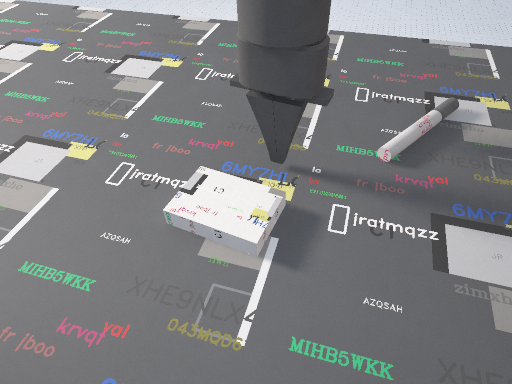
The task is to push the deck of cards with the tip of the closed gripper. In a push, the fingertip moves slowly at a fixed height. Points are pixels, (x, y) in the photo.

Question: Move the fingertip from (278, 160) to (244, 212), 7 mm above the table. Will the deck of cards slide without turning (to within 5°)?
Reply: No.
